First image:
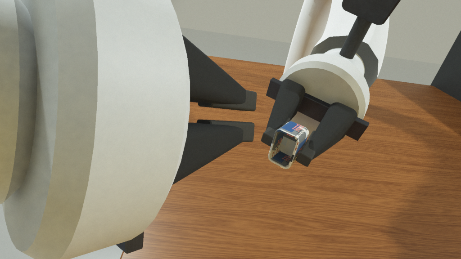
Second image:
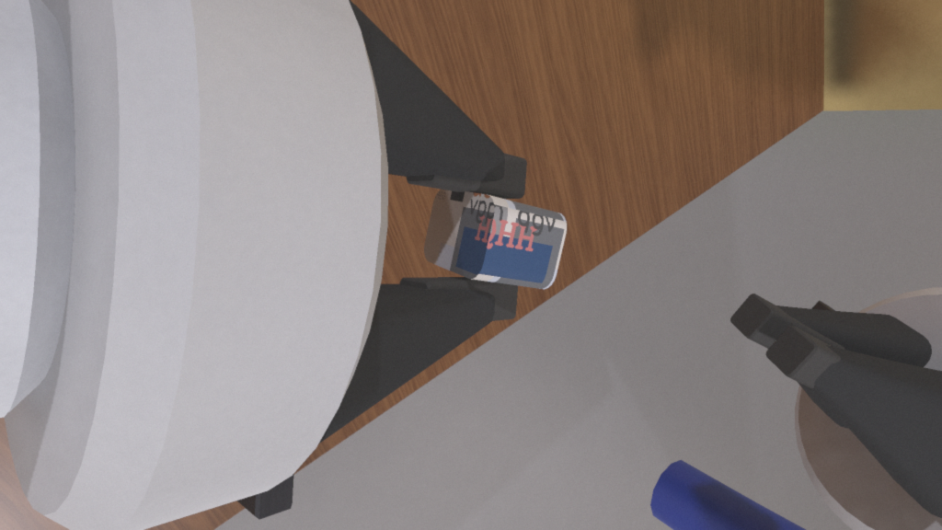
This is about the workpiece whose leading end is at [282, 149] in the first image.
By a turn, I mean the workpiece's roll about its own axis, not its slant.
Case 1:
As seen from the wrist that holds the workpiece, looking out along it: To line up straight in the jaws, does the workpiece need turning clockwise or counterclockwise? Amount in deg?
Counterclockwise, 7°

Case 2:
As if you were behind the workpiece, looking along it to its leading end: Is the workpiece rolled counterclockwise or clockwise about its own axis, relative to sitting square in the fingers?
Clockwise
